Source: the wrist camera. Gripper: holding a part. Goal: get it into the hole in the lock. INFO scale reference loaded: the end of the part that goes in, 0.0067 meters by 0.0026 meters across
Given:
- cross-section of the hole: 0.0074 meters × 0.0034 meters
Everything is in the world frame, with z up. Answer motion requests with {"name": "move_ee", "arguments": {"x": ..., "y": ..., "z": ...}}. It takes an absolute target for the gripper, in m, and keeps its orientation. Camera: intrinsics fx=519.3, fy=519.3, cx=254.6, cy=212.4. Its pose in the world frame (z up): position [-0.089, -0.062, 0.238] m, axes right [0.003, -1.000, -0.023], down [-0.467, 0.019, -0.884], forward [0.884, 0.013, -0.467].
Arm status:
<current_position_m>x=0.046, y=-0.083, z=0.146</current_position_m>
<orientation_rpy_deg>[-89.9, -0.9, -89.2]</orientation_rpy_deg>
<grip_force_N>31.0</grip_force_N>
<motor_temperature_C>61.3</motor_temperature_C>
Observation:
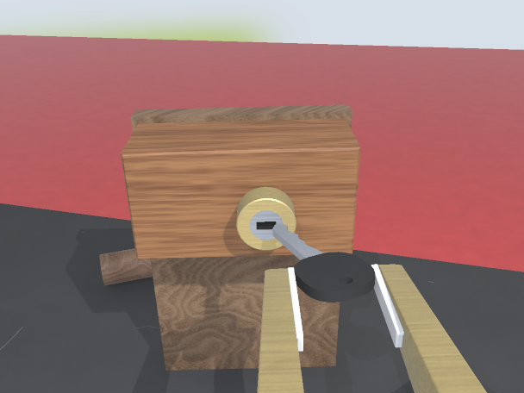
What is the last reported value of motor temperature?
61.3 C
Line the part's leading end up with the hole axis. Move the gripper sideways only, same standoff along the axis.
{"name": "move_ee", "arguments": {"x": 0.046, "y": -0.079, "z": 0.146}}
